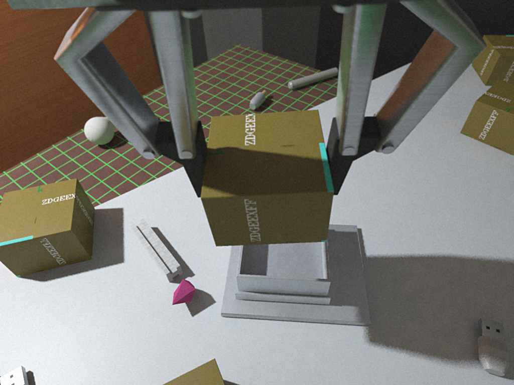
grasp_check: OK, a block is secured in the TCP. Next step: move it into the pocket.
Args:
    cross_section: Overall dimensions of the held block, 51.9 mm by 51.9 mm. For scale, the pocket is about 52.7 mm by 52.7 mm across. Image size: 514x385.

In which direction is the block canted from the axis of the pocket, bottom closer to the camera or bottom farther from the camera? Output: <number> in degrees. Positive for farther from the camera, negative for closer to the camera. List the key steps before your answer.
Bottom at (269, 201)
30 mm back along its center line: (266, 159)
If it were straight, that would be at (269, 157)
The difference has a component of 2.3 px closer to the camera
At about 1.46 px/mm, that's 2.3 / 1.46 = 1.6 mm
Its back end leans asin(1.6 / 30) = 3° that way, so its bottom points farther from the camera
Answer: 3
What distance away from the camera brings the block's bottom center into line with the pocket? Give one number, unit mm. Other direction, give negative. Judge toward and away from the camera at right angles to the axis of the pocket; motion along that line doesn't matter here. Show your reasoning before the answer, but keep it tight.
Bottom at (269, 201), pocket at (284, 240)
Gap along the axis ≈ 52.7 mm
Pushed straight in, it lands at (269, 257)
Its miss has a component of 17.0 px closer to the camera
Scale that way ≈ 1.31 px/mm
Offset = 17.0 / 1.31 = 13.0 mm
Answer: 13.0
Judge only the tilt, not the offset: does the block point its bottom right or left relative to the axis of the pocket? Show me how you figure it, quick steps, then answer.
Bottom at (269, 201)
30 mm back along its center line: (266, 159)
If it were straight, that would be at (269, 157)
The difference has a component of 2.8 px left
At about 2.21 px/mm, that's 2.8 / 2.21 = 1.3 mm
Its back end leans asin(1.3 / 30) = 2° that way, so its bottom points right
Answer: right
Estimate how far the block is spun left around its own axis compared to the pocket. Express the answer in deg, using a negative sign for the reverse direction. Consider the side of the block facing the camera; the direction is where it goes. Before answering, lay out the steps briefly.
Across its bottom, its midline runs from (219, 204) to (319, 199)
Matched to the pocket, that would run from (220, 201) to (320, 202)
So it's rolled about 4° right
Answer: -4
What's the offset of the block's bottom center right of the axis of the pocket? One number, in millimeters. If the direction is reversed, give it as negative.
-8.9
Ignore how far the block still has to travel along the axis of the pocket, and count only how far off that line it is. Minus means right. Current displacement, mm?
8.9 mm
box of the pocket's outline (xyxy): [239, 208, 327, 278]
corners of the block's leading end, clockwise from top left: (222, 168), (314, 163), (326, 242), (216, 246)
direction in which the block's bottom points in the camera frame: [0.08, 0.64, 0.76]
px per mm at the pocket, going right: 1.5
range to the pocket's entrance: 22.8 cm
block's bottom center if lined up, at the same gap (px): (286, 183)
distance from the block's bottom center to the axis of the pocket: 15.8 mm
